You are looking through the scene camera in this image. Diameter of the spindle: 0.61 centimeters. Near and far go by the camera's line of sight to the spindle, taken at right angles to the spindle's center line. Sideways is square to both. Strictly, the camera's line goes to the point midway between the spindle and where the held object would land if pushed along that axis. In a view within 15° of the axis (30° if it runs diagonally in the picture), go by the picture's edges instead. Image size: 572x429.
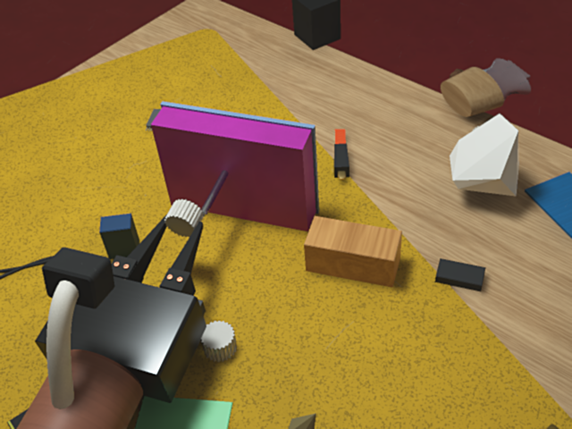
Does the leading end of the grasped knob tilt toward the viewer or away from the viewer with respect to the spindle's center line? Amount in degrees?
Toward, 4.1°

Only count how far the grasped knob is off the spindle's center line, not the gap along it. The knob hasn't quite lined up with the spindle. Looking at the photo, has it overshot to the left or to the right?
It has overshot to the left.

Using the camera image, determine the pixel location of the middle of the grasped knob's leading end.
[188, 210]

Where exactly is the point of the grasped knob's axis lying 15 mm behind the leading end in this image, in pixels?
[180, 224]

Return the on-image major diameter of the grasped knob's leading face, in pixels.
30 px

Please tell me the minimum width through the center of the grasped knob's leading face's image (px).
16 px

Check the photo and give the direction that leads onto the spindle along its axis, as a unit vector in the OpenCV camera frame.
[0.30, -0.70, 0.65]

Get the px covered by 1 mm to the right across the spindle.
1.3

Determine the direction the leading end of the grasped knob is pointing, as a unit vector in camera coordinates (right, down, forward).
[0.32, -0.74, 0.59]

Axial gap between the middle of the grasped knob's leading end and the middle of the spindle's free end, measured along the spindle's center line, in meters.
0.0011 m

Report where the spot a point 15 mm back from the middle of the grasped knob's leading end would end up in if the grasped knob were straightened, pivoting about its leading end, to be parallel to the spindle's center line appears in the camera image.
[180, 223]

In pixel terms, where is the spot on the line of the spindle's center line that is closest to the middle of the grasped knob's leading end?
[201, 216]

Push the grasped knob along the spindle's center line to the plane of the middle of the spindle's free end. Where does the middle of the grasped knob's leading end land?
[189, 209]
